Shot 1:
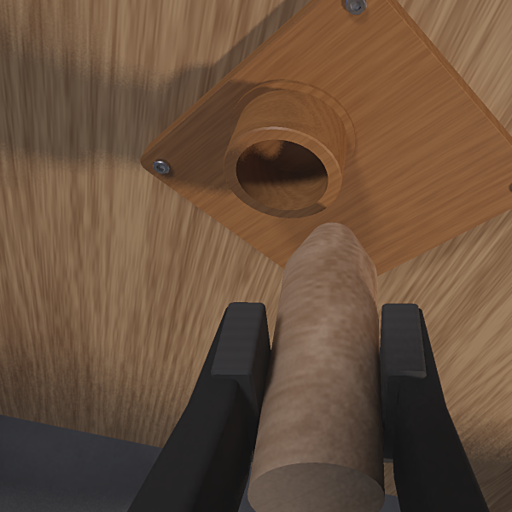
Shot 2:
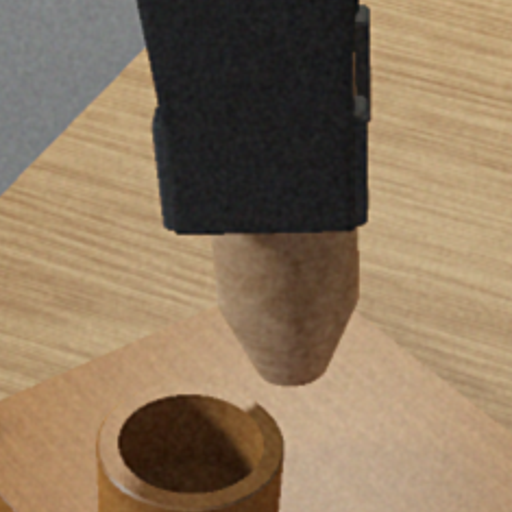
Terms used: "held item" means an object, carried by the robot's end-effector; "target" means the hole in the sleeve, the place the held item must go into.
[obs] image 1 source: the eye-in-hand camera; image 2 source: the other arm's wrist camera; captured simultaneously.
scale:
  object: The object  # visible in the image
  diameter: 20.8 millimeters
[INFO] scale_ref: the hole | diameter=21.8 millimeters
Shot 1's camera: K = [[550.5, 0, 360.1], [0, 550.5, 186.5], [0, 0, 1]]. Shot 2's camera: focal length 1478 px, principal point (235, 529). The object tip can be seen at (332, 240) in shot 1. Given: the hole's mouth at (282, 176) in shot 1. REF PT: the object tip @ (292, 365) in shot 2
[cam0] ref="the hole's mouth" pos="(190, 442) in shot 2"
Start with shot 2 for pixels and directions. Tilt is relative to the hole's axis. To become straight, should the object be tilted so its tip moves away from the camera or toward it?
It should be tilted so its tip moves away from the camera.
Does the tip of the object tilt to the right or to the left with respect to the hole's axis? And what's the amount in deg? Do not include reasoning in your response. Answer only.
right, 7 degrees
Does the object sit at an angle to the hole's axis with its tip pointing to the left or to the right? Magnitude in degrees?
right, 7 degrees
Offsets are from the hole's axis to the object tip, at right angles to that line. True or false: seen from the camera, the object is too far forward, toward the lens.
False
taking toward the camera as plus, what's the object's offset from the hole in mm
-12 mm
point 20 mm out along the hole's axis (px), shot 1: (265, 239)
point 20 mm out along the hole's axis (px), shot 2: (193, 337)
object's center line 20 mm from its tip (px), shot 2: (285, 250)
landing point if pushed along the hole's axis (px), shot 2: (289, 396)
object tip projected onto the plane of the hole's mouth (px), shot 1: (335, 221)
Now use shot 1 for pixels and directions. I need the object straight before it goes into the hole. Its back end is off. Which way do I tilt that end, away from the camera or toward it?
Away from the camera.
